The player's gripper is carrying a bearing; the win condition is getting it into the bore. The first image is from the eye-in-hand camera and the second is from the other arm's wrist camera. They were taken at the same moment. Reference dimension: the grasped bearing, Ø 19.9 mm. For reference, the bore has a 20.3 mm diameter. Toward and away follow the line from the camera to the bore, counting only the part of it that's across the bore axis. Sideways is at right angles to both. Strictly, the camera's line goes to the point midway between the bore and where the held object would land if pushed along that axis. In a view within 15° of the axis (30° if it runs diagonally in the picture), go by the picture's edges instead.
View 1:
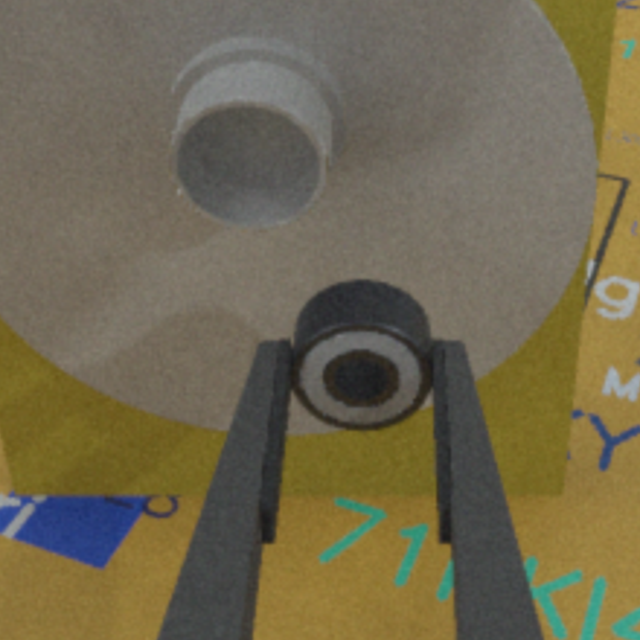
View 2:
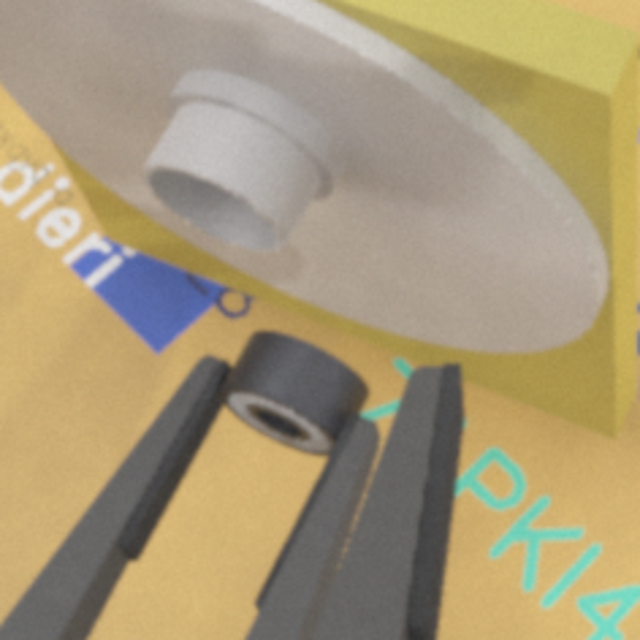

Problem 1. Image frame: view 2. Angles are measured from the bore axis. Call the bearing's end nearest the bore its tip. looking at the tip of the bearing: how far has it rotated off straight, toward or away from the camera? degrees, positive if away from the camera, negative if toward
+1.9°
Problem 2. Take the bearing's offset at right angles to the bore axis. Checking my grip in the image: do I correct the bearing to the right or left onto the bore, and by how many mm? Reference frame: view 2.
Left, 23.2 mm
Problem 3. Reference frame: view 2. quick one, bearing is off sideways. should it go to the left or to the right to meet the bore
to the left
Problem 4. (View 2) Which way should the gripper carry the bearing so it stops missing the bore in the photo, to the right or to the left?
It should carry it to the left.
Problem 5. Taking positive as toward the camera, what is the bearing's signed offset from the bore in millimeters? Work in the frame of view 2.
-16.1 mm
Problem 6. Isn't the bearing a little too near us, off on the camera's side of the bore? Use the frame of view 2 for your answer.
No
